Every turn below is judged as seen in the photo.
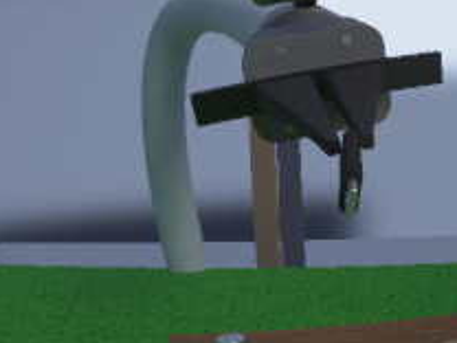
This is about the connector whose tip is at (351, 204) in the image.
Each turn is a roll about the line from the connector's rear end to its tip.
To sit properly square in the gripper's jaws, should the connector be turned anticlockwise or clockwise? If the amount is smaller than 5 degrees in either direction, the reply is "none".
Anticlockwise
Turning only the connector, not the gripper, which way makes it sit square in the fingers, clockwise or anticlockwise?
Anticlockwise
